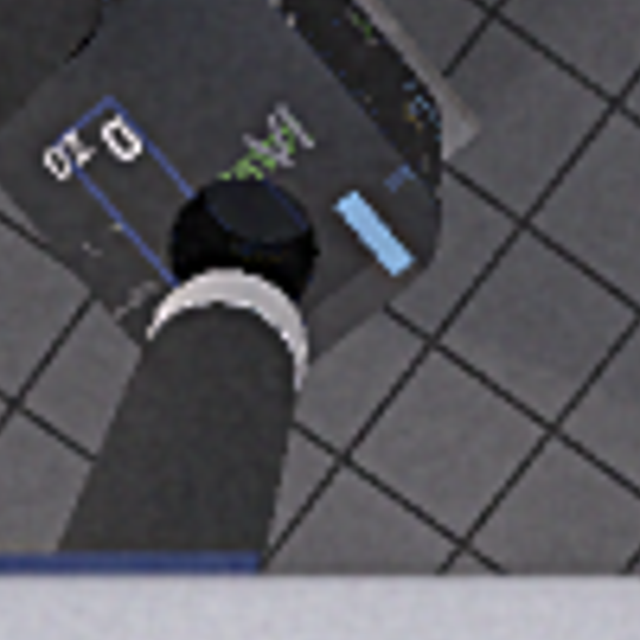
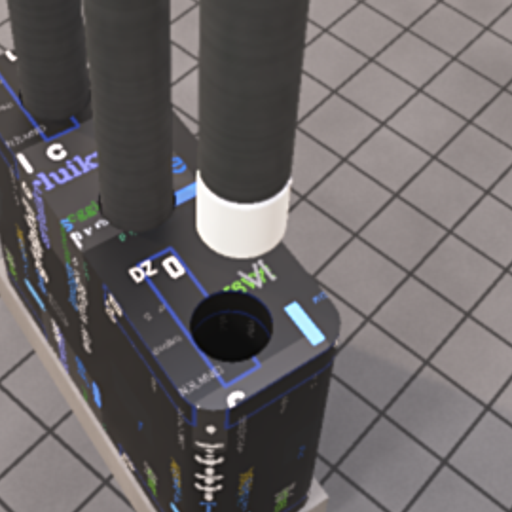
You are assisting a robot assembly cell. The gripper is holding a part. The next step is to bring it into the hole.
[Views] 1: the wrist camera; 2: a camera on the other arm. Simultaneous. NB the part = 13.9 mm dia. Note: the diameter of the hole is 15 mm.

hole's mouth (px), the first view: (243, 250)
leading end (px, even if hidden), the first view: (228, 345)
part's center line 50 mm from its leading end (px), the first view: (182, 491)
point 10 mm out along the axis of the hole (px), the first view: (236, 269)
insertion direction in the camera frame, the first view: [0.00, -0.36, 0.93]
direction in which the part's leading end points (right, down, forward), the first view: [0.00, -0.36, 0.93]
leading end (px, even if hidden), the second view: (241, 224)
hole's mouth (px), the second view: (231, 325)
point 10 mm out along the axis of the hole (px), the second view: (233, 294)
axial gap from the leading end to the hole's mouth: 33.9 mm
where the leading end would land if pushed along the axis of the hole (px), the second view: (234, 336)
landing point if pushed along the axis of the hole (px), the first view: (251, 272)

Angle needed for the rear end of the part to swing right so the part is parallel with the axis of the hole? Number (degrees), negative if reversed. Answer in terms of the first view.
0.0

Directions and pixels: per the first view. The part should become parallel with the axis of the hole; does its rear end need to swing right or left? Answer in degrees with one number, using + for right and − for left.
0.0

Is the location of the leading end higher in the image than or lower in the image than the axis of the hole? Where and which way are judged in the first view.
lower

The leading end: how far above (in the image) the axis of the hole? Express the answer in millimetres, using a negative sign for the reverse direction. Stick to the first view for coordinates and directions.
-2.3

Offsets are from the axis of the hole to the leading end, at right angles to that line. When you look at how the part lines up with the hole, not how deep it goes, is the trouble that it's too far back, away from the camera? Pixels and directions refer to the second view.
No

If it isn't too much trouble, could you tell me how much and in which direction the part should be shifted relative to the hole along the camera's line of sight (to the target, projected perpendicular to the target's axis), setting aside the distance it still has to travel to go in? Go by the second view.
2.3 mm away from the camera
